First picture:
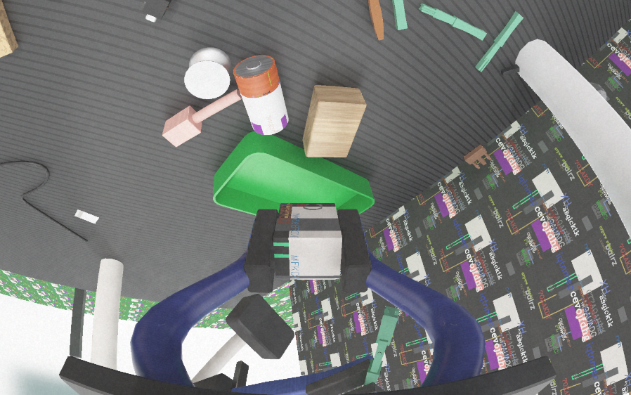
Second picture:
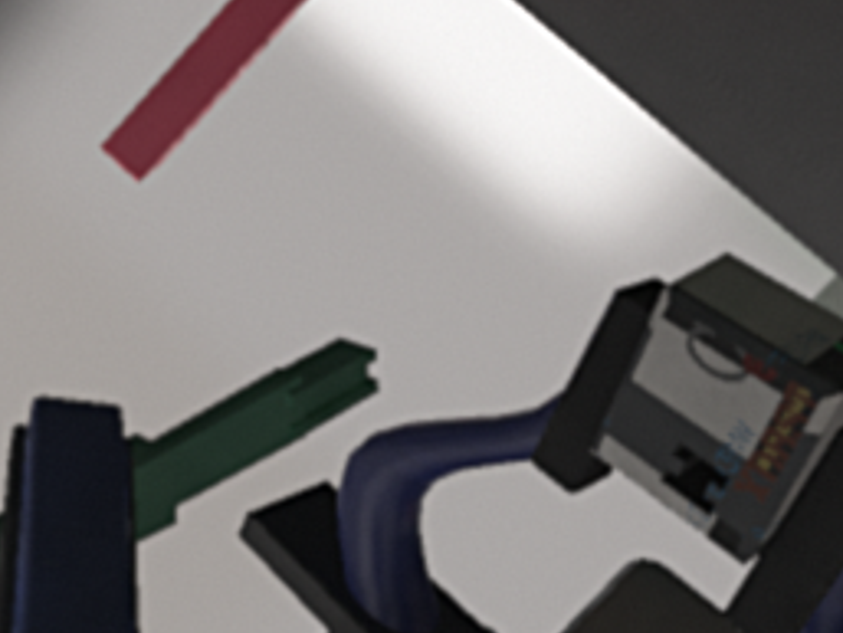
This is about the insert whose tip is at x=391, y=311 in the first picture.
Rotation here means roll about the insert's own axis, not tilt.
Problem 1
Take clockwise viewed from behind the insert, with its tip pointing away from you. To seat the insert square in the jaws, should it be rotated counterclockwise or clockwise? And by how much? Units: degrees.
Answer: clockwise, 22°
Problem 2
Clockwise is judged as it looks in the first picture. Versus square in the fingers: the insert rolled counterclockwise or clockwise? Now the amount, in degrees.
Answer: clockwise, 22°
